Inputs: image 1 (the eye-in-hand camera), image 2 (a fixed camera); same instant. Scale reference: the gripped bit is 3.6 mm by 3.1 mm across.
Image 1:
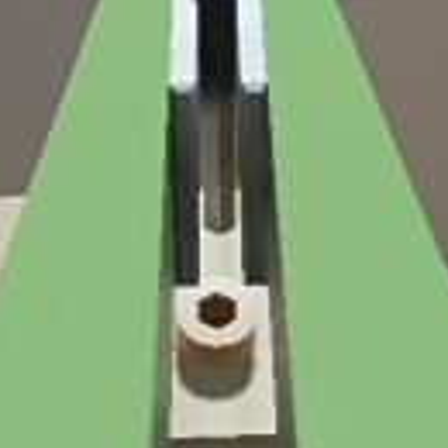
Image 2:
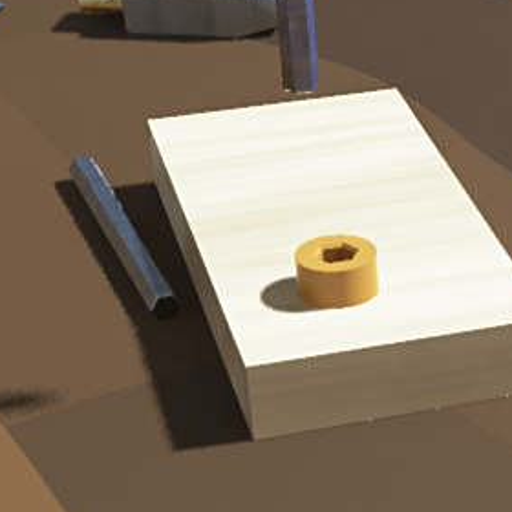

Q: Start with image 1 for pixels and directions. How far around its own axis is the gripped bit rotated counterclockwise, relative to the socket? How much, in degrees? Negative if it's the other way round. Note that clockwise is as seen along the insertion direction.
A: -2
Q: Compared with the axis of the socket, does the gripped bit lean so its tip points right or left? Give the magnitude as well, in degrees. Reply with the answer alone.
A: right, 1 degree
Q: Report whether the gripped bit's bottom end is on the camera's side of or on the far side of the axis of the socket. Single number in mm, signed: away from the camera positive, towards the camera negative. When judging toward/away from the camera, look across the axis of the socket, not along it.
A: -2.1
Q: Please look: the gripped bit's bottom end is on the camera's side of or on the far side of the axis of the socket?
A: camera's side
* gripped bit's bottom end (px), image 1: [220, 222]
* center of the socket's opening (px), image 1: [217, 310]
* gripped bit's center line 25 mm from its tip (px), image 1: [217, 42]
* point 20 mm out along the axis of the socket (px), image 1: [220, 193]
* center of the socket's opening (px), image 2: [335, 252]
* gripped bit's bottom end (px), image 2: [301, 88]
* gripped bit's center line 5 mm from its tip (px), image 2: [297, 39]
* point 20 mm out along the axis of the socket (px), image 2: [321, 69]
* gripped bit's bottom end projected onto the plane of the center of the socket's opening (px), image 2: [315, 255]
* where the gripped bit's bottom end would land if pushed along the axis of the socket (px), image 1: [217, 328]
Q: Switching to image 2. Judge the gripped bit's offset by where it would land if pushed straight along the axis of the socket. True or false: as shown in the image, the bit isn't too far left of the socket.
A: False
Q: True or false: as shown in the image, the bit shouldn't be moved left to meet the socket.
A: True
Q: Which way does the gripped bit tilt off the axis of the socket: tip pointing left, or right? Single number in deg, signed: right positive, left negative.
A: 0
